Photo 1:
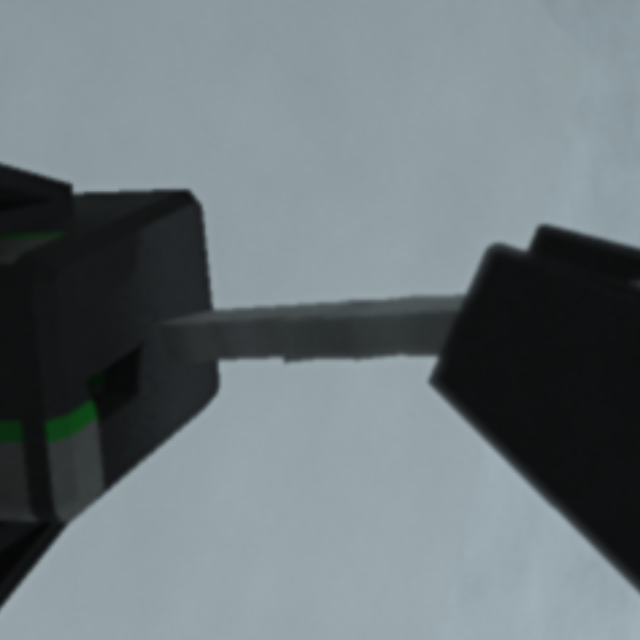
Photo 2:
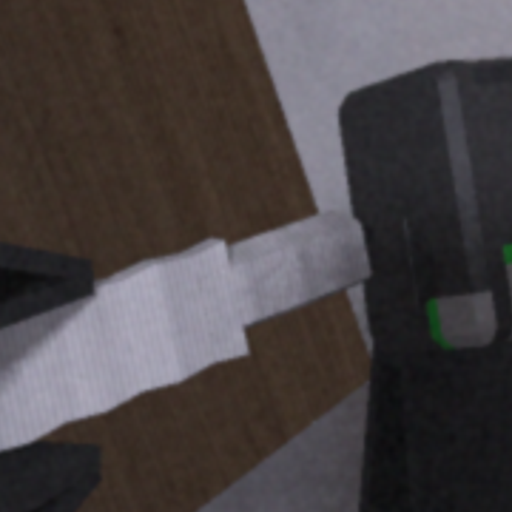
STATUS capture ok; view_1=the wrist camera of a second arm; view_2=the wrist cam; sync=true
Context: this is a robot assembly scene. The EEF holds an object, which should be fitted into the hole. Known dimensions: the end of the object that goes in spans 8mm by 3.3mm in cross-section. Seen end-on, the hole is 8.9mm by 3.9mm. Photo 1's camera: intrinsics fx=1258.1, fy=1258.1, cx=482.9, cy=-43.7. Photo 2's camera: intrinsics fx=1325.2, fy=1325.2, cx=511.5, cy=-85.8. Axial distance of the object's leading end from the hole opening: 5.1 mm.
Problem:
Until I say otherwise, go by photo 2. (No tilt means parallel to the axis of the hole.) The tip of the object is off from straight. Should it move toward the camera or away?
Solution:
away
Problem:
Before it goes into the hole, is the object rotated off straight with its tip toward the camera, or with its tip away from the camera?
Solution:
It's rotated with its tip toward the camera.
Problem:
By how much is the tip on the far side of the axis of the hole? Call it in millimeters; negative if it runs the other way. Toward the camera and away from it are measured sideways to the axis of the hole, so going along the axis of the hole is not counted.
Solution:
3.1
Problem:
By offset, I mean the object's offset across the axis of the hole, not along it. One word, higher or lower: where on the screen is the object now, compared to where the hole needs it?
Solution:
higher
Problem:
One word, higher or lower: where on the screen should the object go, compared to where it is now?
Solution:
lower
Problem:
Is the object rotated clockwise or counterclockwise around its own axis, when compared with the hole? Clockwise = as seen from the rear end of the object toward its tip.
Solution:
Clockwise
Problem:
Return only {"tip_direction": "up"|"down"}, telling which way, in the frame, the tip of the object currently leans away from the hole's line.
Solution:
{"tip_direction": "up"}
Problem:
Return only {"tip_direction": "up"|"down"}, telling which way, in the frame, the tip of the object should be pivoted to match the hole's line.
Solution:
{"tip_direction": "down"}
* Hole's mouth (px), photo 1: (118, 384)
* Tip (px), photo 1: (183, 337)
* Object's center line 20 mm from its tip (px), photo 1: (385, 326)
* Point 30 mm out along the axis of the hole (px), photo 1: (458, 385)
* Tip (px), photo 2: (358, 247)
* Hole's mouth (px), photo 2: (422, 262)
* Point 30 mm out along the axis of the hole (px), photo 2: (130, 320)
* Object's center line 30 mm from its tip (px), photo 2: (54, 360)
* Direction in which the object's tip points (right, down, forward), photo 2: [0.79, -0.18, 0.58]
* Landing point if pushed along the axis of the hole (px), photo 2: (400, 239)
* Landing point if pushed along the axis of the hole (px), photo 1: (130, 337)
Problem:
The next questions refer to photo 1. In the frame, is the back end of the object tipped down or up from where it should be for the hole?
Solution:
up
